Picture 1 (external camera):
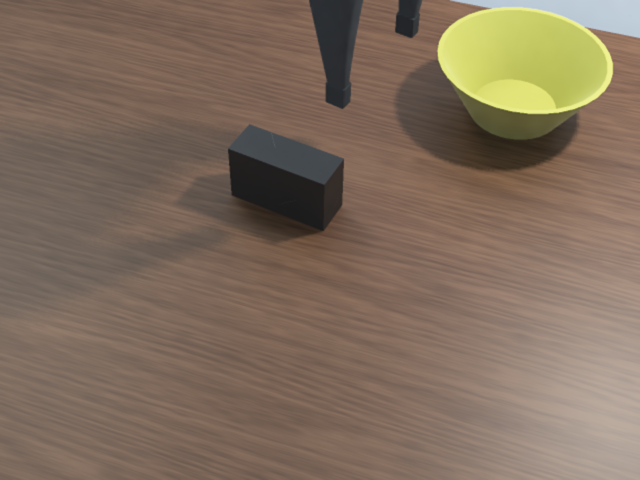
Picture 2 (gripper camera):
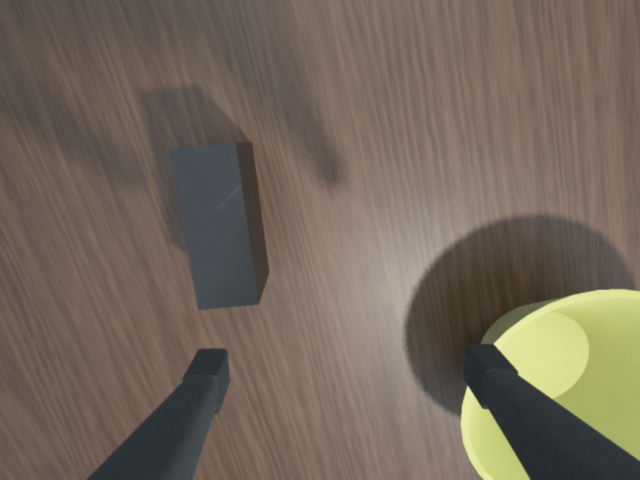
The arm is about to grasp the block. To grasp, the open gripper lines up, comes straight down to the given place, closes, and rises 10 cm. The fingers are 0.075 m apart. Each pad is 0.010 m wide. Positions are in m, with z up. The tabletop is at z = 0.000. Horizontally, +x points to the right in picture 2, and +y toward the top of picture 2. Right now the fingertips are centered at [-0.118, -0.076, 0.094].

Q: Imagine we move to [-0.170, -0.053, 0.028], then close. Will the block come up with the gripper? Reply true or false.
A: true
